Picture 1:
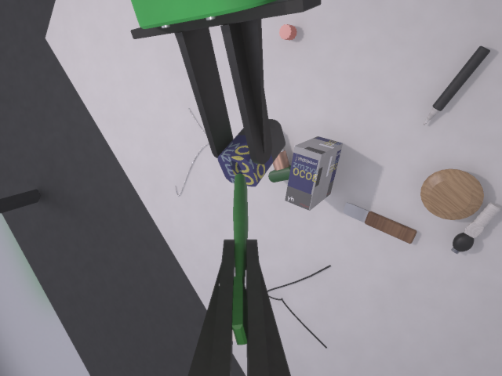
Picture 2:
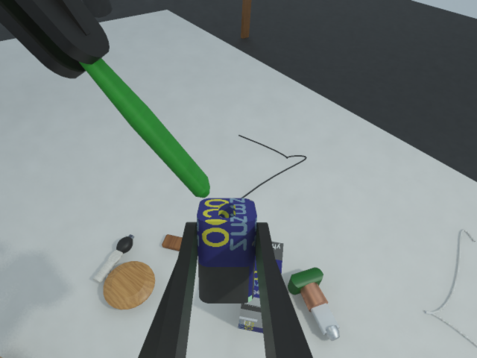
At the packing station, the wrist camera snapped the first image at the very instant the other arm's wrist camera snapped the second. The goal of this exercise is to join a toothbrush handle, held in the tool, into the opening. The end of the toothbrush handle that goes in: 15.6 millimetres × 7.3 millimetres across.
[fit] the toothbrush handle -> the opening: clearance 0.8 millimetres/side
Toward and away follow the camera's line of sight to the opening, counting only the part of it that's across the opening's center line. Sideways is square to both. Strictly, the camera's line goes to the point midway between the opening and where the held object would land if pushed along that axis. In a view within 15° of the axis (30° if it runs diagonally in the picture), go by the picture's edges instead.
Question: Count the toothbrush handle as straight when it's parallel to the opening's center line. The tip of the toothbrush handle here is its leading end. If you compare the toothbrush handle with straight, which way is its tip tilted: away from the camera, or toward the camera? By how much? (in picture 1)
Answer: Away from the camera, 34 degrees
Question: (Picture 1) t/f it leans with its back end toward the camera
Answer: true
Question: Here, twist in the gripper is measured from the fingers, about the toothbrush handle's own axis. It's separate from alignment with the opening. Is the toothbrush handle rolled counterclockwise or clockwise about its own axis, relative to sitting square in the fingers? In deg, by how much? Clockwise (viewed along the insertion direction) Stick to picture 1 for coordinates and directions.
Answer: 10 degrees counterclockwise
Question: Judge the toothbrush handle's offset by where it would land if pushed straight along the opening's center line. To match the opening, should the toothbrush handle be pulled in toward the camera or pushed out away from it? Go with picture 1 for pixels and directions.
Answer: Pushed out
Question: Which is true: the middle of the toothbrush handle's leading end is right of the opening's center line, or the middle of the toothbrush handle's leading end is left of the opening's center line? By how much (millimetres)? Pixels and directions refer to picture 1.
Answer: 7.4 mm right
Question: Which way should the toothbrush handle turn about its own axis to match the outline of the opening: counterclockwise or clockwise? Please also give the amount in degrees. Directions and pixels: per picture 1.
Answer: 4 degrees counterclockwise
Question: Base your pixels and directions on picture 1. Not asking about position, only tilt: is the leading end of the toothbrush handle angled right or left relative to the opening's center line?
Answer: left
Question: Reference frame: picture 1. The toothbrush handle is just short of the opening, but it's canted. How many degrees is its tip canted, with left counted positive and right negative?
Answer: +16°
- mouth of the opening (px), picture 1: [236, 169]
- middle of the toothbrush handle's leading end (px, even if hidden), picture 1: [240, 180]
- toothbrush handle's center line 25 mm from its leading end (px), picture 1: [240, 199]
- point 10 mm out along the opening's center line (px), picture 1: [229, 178]
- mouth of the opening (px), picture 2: [227, 210]
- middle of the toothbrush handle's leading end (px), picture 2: [206, 191]
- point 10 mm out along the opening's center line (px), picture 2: [227, 192]
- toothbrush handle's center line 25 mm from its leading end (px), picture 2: [174, 155]
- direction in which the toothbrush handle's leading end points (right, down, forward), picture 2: [0.55, 0.69, 0.47]
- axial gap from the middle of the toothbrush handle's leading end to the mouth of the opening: 10.2 mm
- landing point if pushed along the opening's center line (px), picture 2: [206, 210]
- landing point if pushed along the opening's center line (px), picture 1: [248, 171]
